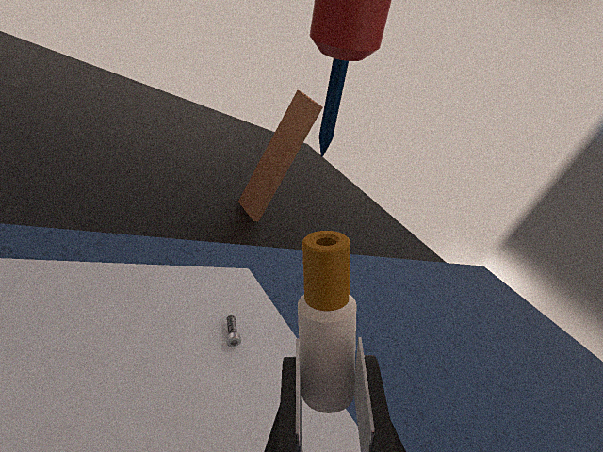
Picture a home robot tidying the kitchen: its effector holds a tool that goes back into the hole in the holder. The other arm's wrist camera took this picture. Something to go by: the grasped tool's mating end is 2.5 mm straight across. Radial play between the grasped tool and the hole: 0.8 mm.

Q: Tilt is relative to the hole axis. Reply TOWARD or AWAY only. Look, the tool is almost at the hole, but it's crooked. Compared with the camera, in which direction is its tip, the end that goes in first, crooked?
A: AWAY
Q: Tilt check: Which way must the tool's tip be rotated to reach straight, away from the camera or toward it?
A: The tip must be rotated 12° toward the camera.
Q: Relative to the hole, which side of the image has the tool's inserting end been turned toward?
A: Left
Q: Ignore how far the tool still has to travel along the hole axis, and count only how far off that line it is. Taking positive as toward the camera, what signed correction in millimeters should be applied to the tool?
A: +1.1 mm
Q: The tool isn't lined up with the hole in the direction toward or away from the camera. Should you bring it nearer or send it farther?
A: Nearer
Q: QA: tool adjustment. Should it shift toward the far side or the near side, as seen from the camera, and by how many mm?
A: Near side, 1.1 mm
